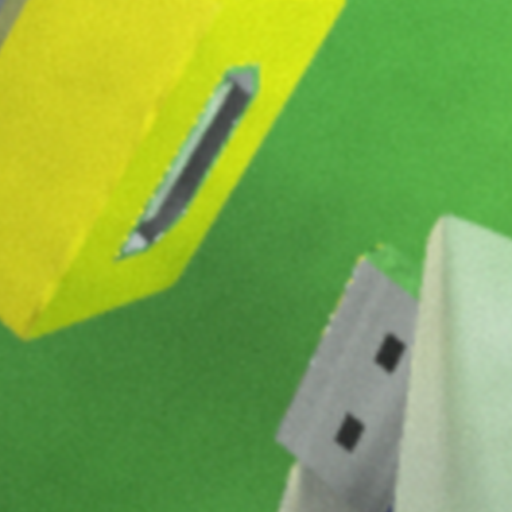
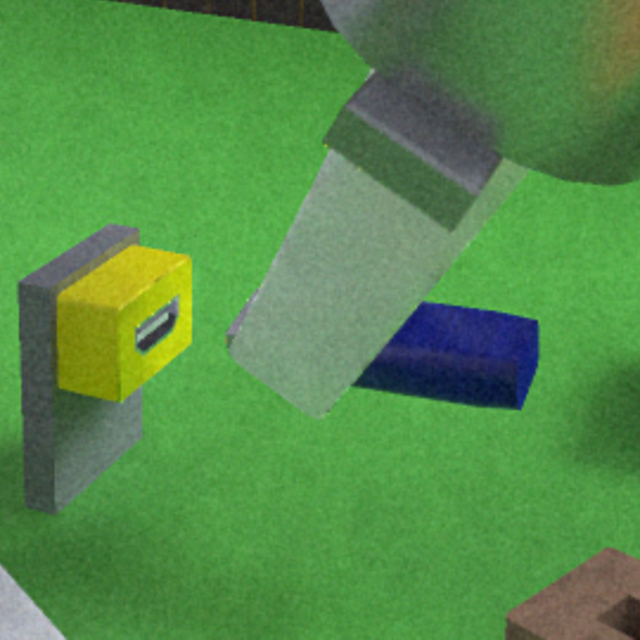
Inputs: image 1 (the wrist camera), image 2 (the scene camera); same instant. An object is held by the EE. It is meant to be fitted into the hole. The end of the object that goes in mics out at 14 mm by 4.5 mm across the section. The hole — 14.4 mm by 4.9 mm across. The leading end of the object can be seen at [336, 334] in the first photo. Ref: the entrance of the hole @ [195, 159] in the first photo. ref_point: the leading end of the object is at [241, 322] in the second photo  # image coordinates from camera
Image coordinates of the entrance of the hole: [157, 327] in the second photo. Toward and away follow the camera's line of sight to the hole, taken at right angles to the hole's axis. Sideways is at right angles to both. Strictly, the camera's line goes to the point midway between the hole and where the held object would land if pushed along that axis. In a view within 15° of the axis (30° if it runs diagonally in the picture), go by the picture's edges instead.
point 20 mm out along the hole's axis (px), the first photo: [425, 355]
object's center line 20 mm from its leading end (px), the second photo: [360, 339]
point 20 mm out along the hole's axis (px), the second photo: [267, 351]
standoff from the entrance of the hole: 16 mm
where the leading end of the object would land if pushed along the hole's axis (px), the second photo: [155, 304]
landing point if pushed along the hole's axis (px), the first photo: [153, 175]

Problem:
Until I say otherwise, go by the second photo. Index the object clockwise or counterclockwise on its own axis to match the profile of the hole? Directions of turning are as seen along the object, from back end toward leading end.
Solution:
clockwise

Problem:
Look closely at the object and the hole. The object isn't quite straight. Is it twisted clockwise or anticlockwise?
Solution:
anticlockwise

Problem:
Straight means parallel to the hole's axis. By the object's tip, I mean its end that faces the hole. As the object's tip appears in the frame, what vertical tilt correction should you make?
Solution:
Tip tilted up

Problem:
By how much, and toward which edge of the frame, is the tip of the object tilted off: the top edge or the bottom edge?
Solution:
3° toward the bottom edge

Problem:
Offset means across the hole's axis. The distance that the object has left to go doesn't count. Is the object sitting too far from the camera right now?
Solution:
No

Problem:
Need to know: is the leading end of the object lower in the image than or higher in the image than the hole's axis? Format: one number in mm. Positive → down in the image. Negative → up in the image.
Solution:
-4

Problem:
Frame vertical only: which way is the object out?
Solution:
Toward the top

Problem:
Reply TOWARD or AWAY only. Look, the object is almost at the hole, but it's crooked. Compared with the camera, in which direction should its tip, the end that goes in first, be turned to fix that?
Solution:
AWAY

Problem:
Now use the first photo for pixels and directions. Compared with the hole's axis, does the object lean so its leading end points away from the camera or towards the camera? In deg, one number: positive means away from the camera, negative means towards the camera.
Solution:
3
